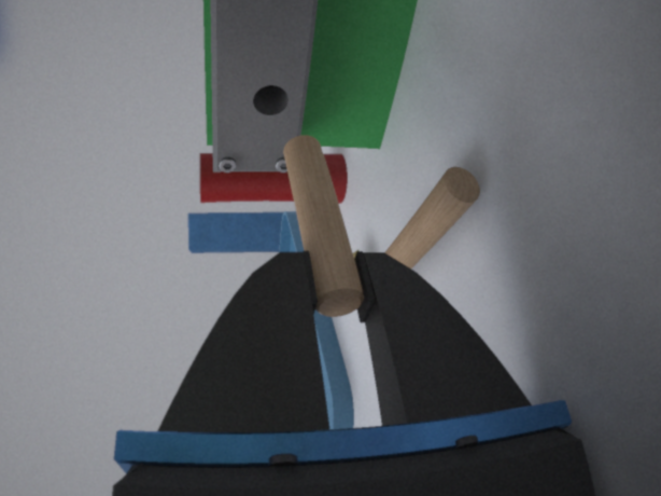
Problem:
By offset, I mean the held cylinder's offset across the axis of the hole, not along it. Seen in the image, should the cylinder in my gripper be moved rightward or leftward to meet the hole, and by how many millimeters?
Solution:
Leftward, 6.3 mm

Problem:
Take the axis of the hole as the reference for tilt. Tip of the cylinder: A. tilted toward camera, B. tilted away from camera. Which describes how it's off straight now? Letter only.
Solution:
A

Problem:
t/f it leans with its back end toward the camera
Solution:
false

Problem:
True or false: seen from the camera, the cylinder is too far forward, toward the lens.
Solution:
False

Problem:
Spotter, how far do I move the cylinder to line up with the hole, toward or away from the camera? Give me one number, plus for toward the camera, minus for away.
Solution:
+6.9 mm

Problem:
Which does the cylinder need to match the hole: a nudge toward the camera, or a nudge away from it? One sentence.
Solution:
It needs a nudge toward the camera.
